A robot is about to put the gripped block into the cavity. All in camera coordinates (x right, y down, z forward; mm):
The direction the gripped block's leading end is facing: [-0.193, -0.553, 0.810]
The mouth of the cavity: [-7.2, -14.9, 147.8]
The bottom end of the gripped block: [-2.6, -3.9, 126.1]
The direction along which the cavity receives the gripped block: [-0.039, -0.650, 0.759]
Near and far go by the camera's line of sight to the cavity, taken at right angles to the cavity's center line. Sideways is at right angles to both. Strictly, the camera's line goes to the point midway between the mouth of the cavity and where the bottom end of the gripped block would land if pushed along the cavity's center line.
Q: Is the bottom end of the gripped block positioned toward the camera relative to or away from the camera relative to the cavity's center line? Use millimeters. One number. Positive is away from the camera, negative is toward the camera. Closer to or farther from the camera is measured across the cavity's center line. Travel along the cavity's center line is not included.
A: -5.8
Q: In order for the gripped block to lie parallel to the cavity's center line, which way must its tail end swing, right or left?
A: Left
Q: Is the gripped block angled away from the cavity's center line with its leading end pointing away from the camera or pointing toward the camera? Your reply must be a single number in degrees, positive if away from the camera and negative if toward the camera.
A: 6
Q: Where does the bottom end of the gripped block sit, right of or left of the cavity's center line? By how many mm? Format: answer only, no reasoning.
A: Right, 3.6 mm
